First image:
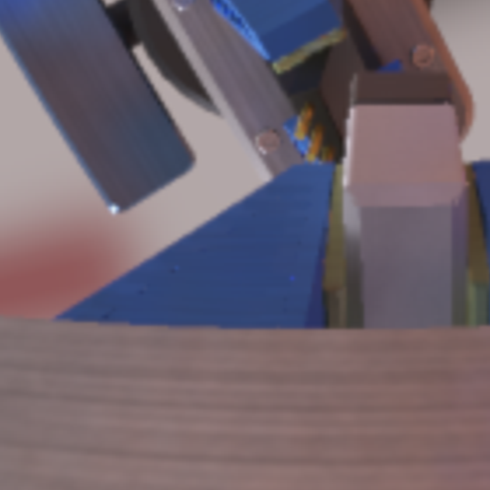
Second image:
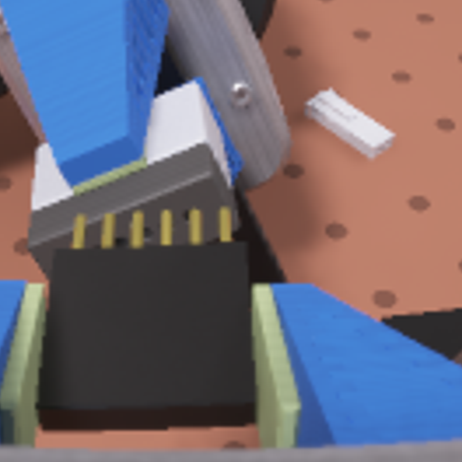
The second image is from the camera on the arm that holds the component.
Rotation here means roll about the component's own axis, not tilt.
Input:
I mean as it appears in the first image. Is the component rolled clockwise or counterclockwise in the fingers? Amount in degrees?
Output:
Clockwise, 5°
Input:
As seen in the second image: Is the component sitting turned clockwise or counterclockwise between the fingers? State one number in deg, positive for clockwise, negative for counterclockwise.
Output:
-5
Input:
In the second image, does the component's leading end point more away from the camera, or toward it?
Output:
Away
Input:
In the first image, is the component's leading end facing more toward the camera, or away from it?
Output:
Toward
